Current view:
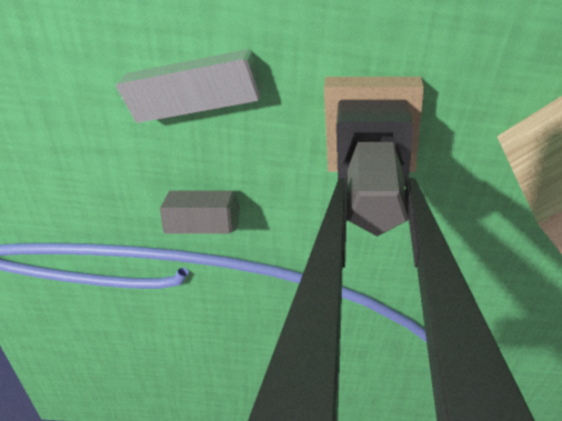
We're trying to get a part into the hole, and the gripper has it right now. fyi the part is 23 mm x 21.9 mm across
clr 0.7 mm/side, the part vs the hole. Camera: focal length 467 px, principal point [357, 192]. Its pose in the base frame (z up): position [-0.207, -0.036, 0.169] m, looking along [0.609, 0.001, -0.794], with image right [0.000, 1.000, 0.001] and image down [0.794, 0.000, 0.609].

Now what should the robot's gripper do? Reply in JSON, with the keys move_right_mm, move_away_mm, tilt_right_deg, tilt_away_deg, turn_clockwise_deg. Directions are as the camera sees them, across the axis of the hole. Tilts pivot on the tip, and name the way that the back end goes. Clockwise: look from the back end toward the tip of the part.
{"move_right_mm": -0.3, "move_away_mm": 0.0, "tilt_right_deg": 0, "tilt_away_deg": 0, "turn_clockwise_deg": 0}

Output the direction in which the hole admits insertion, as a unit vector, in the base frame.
[0.00, 0.00, -1.00]

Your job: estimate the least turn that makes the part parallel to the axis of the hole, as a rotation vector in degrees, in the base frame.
[0, 0, 0]

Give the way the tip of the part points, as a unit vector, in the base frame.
[0.00, 0.00, -1.00]

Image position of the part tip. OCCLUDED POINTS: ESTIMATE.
[375, 160]

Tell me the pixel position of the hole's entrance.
[373, 155]

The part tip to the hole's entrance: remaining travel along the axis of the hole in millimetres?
4 mm

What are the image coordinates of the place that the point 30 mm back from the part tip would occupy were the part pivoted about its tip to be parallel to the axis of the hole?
[377, 205]

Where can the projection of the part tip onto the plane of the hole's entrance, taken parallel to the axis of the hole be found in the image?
[374, 155]
